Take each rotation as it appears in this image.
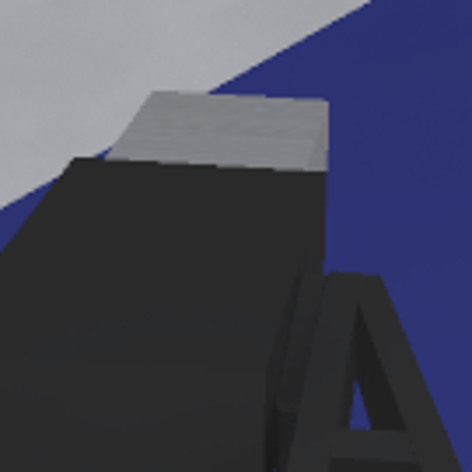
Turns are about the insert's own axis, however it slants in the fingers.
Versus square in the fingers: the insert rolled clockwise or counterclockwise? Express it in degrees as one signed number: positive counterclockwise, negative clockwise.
0
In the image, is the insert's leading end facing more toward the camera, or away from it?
away
